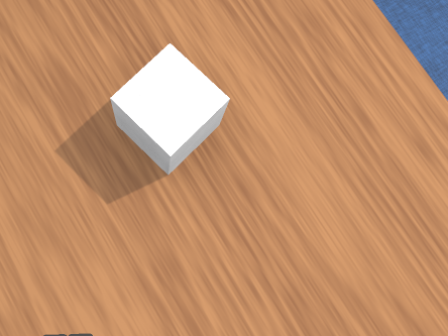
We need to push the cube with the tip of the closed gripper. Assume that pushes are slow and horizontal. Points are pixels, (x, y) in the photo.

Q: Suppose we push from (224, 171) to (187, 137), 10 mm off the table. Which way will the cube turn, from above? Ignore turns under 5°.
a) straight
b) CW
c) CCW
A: a
